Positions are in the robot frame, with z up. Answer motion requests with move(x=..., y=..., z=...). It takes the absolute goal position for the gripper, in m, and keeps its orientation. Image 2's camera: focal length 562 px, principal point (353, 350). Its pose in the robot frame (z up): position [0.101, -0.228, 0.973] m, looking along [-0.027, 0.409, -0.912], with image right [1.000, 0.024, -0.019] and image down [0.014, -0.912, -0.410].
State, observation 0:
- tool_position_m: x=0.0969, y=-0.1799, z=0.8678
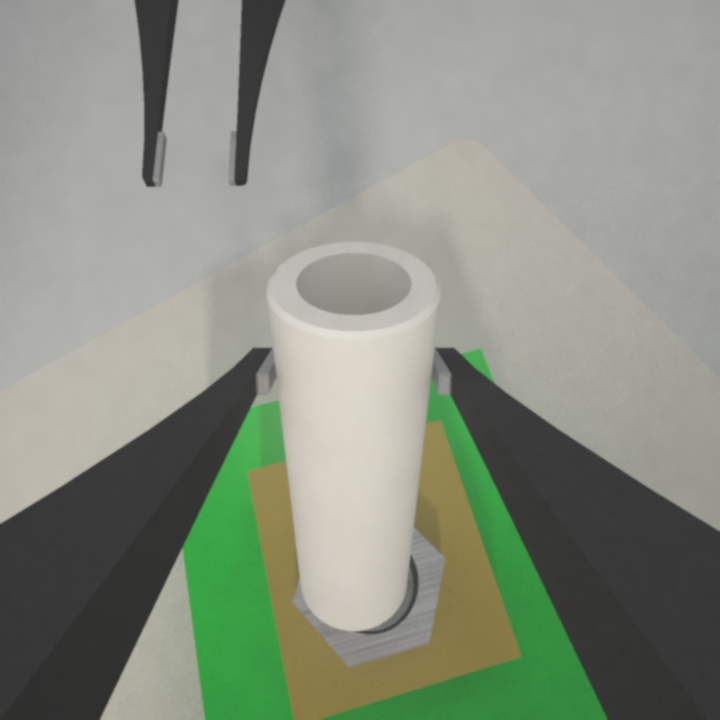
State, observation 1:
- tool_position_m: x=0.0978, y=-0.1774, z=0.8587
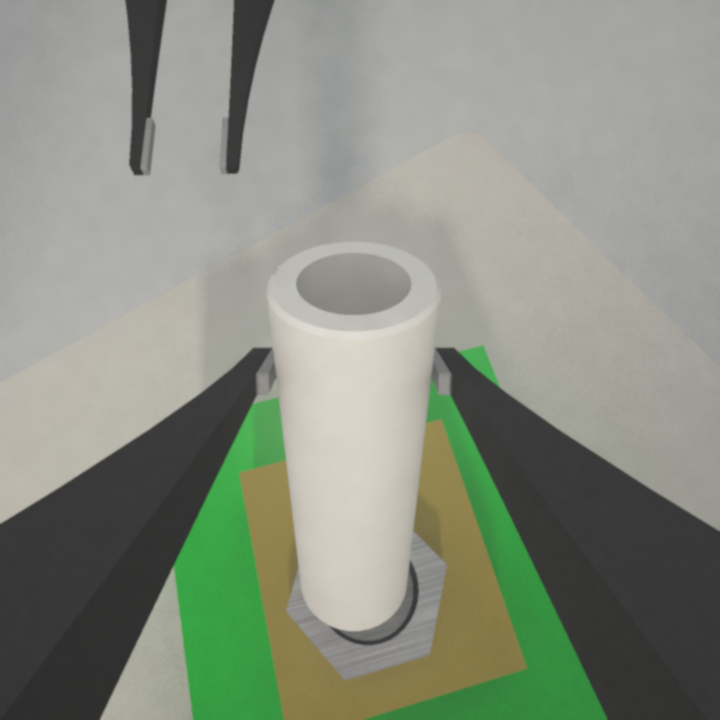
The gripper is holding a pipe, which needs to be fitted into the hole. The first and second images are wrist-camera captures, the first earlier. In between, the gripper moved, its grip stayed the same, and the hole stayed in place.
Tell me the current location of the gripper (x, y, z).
x=0.0978, y=-0.1774, z=0.8587
